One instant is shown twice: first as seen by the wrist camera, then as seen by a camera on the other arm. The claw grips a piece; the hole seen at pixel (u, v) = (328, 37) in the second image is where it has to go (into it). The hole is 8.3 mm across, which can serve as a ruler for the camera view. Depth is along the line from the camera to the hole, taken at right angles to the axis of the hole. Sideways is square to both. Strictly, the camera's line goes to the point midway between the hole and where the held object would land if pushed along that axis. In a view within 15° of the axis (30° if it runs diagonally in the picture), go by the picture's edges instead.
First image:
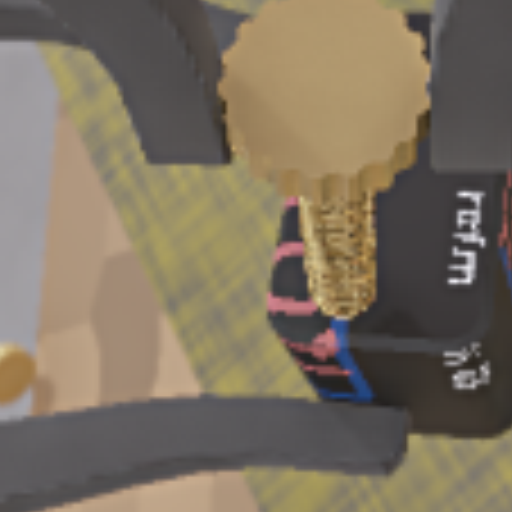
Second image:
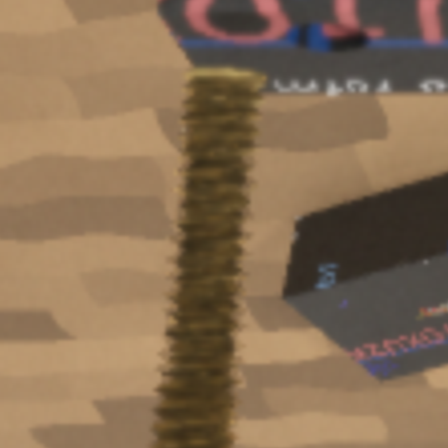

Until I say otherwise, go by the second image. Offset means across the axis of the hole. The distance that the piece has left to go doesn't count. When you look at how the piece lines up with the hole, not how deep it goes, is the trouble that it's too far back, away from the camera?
Yes
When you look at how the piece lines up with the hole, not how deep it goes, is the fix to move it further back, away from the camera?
No
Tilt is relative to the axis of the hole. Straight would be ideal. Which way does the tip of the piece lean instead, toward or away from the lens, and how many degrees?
Toward the lens, 10°
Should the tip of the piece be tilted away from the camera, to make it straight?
Yes
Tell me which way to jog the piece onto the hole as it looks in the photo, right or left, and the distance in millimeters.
Right, 9.4 millimeters
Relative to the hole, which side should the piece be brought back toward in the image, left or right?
Right
